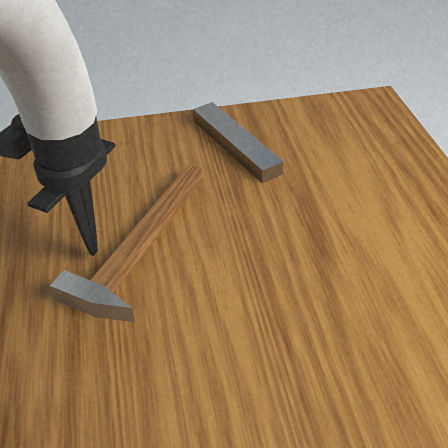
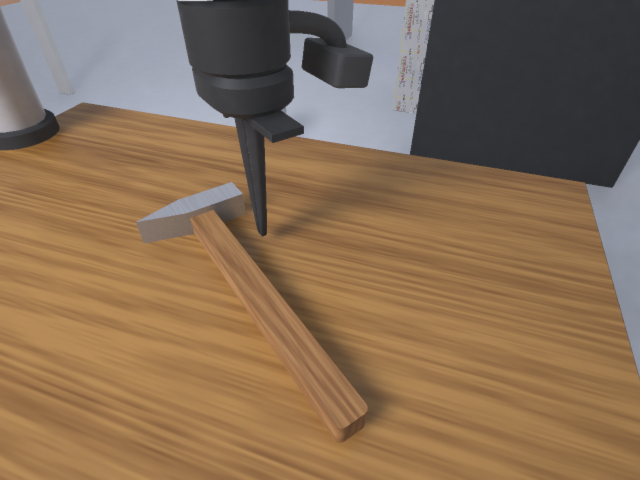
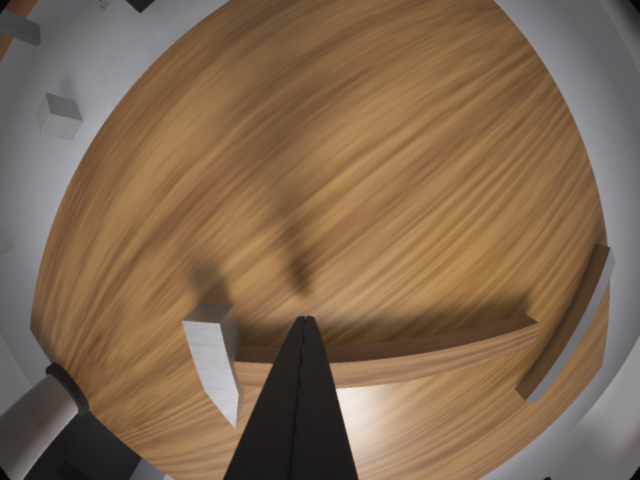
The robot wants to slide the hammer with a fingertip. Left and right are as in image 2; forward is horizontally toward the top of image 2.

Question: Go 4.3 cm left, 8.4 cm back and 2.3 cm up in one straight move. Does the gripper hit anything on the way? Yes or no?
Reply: Yes
